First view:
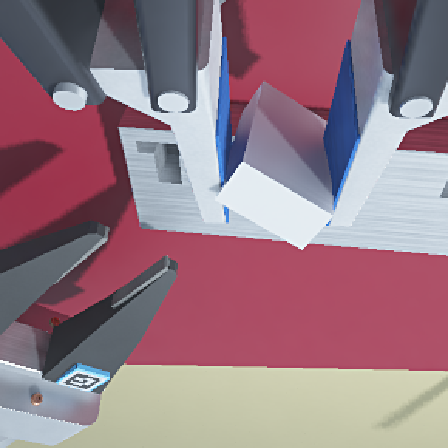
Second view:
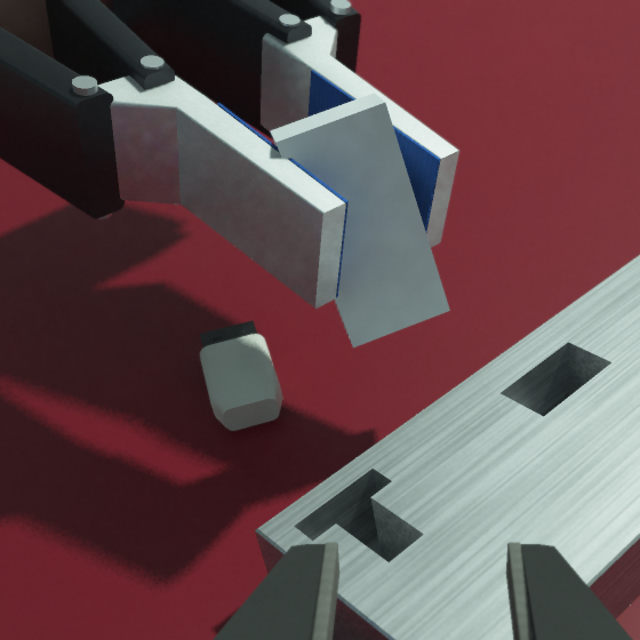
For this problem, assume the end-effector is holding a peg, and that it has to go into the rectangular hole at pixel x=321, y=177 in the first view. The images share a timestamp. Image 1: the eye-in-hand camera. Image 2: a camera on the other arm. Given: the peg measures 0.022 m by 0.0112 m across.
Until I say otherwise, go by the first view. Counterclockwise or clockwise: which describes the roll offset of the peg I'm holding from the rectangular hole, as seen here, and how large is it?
Clockwise, 29°.

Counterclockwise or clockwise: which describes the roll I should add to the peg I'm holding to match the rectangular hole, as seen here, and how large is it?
Counterclockwise, 29°.

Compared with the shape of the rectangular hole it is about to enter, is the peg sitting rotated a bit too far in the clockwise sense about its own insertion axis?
Yes

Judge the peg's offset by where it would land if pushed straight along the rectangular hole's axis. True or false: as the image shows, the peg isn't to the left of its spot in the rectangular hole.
False

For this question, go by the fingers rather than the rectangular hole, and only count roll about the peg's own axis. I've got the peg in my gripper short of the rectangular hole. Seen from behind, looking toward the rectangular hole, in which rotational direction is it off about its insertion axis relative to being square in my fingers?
Clockwise

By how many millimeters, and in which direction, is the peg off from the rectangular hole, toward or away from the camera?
34 mm toward the camera

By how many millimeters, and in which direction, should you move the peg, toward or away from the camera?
34 mm away from the camera

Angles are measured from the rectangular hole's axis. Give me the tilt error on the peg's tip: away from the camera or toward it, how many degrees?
Away from the camera, 14°

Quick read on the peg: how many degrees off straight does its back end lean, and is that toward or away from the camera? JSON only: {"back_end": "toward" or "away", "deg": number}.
{"back_end": "toward", "deg": 14}

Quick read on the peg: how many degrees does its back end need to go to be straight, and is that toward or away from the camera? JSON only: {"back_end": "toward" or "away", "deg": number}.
{"back_end": "away", "deg": 14}
